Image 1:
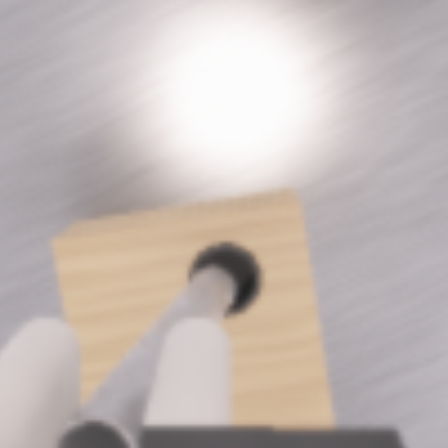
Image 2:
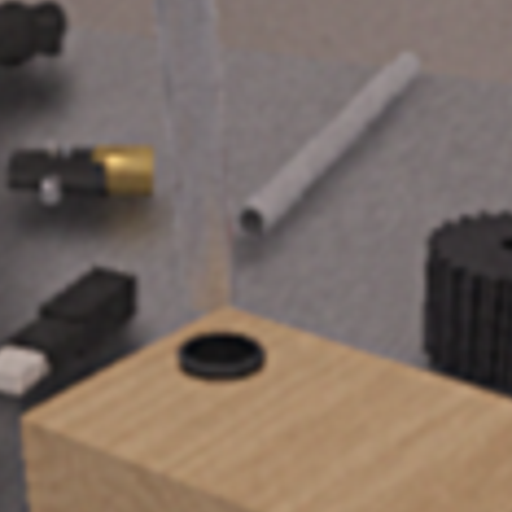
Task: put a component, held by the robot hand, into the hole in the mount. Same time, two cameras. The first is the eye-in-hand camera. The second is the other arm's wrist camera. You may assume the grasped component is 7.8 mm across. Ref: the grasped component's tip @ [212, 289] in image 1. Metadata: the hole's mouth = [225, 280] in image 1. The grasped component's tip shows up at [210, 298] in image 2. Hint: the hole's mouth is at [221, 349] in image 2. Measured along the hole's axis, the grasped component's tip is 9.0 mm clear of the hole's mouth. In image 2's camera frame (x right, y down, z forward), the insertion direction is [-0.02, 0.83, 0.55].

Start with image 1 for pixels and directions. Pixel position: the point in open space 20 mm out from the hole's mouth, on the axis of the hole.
[224, 295]
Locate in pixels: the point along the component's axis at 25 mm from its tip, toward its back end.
[199, 308]
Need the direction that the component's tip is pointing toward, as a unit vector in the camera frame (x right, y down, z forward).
[0.10, -0.16, 0.98]
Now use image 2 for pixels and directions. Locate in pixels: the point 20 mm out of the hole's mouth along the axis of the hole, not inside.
[217, 220]
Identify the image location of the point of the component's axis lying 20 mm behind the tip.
[198, 165]
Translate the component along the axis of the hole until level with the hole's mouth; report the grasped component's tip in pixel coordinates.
[212, 355]
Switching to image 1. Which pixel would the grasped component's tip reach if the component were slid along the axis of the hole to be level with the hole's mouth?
[213, 283]
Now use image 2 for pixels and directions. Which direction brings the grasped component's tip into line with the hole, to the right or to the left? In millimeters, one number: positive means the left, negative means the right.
-1.3
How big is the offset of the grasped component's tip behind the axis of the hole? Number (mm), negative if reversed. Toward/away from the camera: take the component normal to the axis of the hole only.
-1.8
